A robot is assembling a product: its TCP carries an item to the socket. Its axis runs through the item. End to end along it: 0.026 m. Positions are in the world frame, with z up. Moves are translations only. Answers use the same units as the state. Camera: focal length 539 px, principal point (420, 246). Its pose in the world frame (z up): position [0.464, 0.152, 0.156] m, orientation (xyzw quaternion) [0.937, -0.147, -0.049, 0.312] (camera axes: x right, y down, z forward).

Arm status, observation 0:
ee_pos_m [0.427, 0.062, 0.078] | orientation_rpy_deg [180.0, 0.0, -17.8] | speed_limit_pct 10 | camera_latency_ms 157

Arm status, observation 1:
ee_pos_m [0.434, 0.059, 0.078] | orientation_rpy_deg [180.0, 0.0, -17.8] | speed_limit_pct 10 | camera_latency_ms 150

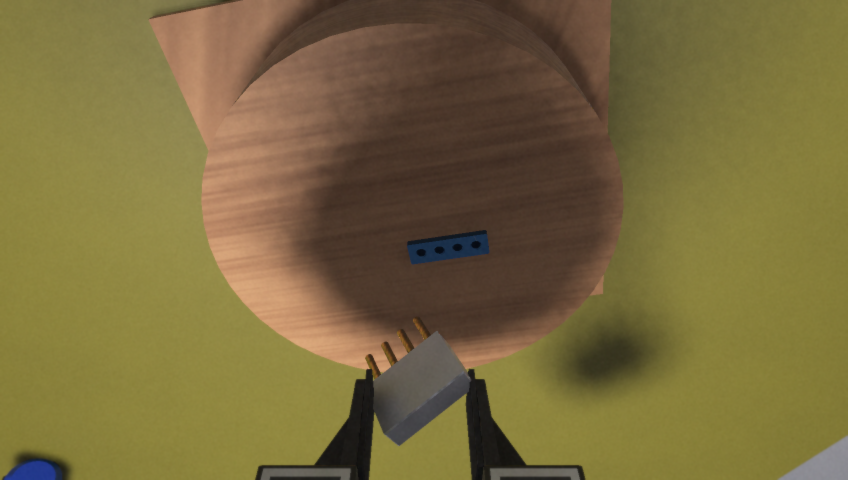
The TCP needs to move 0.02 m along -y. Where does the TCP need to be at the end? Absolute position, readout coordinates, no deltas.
[0.434, 0.039, 0.078]
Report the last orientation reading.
[180.0, 0.0, -17.8]
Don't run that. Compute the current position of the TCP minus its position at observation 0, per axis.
[0.007, -0.003, 0.000]
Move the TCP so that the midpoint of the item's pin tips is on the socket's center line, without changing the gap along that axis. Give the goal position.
[0.451, 0.064, 0.078]
